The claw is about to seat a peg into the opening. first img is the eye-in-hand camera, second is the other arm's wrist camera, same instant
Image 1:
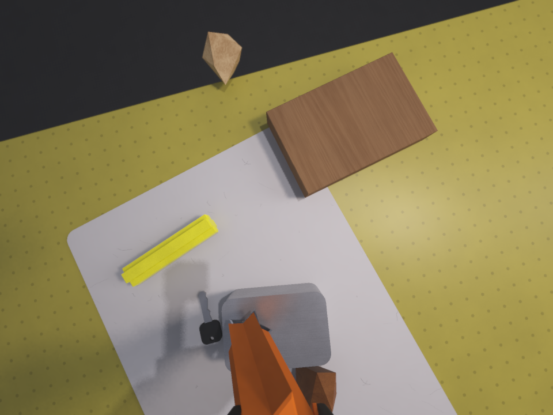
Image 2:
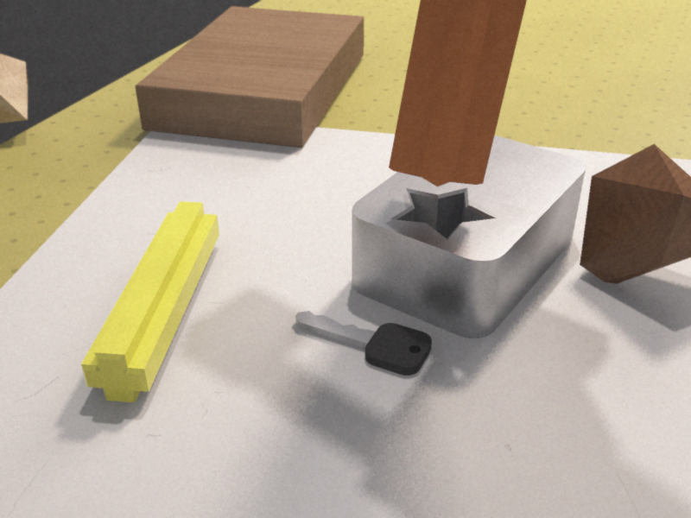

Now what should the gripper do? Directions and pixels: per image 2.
Swing the peg's tail end 8 degrees left and 13 degrees to the near side, pivoting on its leading end. Twist it 3 degrees counterclockwise, as seen from its tail end. Shift the peg 0.34 cm right and 0.17 cm to the near side. Then slide it straight in.
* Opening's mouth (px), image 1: (249, 332)
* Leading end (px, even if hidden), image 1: (246, 334)
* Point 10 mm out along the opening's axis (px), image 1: (247, 337)
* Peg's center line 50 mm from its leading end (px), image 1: (258, 372)
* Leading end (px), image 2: (434, 174)
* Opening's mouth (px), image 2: (441, 209)
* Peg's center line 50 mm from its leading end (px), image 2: (465, 25)
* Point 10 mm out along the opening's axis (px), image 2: (443, 184)
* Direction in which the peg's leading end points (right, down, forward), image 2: [-0.16, 0.91, 0.38]
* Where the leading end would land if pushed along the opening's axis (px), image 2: (431, 206)
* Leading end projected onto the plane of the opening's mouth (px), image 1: (248, 327)

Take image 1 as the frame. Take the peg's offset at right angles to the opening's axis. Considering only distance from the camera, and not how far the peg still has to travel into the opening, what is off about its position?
It is too close to the camera
